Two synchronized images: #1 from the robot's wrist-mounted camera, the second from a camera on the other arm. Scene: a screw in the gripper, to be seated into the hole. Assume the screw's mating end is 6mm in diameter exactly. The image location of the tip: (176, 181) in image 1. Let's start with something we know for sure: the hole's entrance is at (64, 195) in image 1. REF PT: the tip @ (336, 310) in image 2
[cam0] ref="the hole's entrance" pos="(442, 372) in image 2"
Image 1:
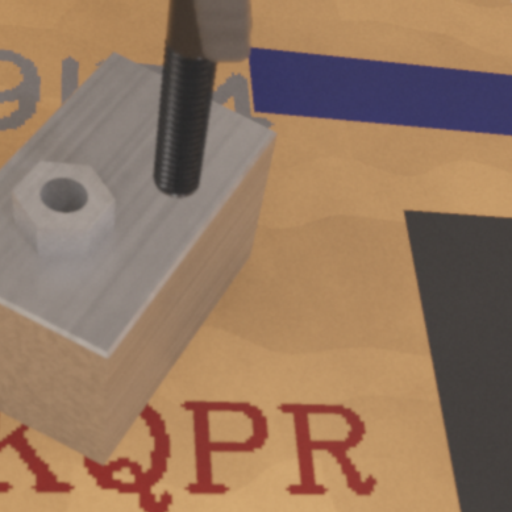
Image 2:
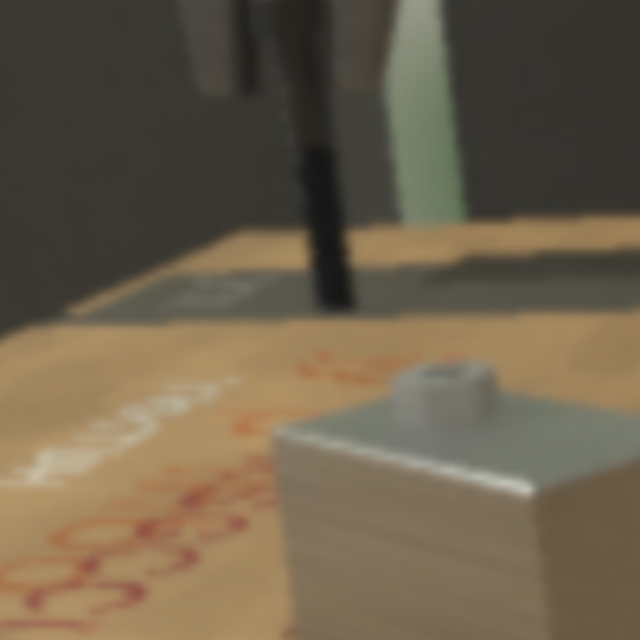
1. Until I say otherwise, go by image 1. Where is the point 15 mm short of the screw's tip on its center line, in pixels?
(187, 84)

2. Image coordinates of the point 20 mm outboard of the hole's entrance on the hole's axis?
(61, 71)

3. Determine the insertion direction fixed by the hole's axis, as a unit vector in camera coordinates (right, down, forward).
[-0.19, 0.46, 0.87]

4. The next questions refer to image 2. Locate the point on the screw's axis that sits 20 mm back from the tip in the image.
(314, 150)

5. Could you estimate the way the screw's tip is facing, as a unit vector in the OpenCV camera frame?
[0.14, 0.99, 0.00]

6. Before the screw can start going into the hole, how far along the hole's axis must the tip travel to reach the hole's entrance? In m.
0.011 m

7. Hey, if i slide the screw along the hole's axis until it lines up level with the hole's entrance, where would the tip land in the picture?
(347, 400)

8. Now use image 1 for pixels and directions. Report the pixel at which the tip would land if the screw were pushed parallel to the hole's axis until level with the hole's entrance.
(169, 242)

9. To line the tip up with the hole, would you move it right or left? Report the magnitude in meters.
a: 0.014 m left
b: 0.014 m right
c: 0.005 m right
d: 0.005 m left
a

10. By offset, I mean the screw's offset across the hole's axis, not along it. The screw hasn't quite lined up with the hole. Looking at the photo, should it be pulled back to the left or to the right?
It should be pulled back to the left.

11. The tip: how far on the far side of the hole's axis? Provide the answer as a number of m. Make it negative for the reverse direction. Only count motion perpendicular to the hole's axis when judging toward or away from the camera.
-0.007

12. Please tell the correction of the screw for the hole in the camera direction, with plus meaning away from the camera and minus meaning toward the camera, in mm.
+7 mm

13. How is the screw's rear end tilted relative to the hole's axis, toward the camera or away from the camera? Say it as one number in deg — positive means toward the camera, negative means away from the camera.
1
